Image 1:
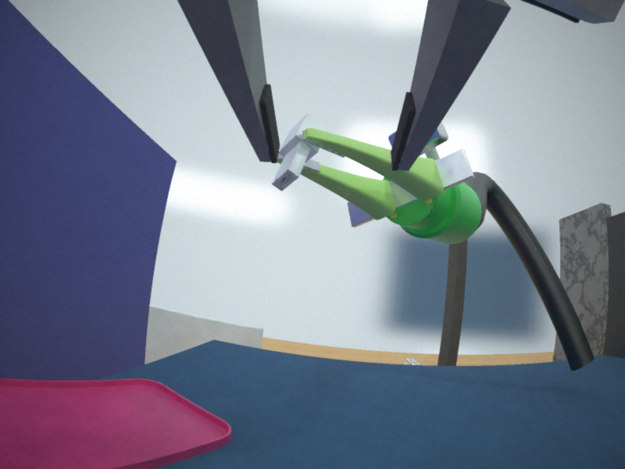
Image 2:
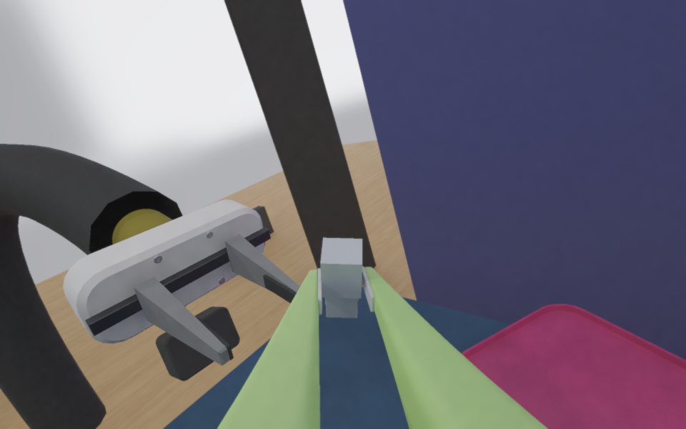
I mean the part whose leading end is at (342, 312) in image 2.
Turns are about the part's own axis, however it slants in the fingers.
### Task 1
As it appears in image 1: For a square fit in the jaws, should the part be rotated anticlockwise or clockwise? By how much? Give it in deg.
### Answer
6° clockwise

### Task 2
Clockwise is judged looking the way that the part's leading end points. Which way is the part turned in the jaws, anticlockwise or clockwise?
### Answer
Clockwise

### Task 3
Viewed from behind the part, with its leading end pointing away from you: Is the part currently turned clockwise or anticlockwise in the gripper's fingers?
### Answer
Clockwise
